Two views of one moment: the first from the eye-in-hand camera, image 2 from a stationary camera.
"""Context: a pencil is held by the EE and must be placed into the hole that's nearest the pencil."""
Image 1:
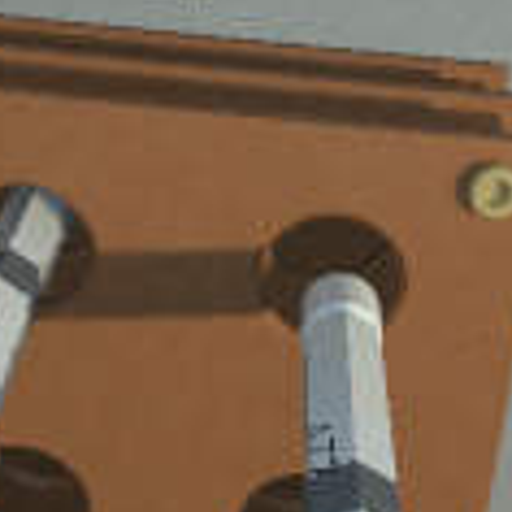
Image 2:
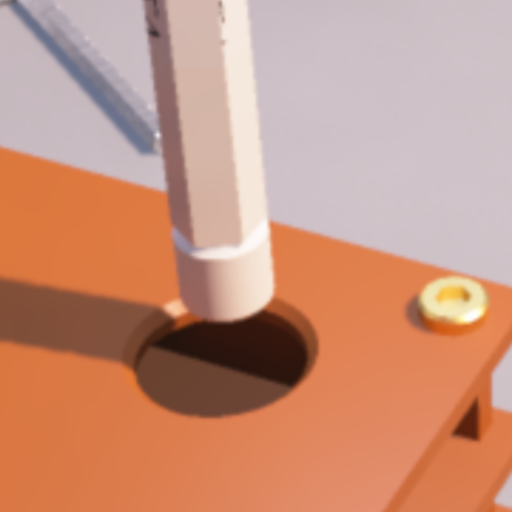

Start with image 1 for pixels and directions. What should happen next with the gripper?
It's lined up and straight, so slide it straight in.
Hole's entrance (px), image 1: x=329, y=282
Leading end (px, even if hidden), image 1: x=339, y=304
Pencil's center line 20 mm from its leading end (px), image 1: x=344, y=401
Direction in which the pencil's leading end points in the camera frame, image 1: [-0.06, -0.23, 0.97]
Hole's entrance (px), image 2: x=220, y=352
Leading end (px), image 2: x=227, y=299
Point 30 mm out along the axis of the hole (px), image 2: x=193, y=75
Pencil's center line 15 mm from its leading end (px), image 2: x=212, y=162
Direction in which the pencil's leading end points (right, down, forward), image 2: [-0.03, 0.81, 0.58]
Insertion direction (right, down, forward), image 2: [-0.05, 0.81, 0.58]
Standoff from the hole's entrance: 6.0 mm
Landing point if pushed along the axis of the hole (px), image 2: x=232, y=351
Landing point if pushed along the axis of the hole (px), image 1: x=337, y=279
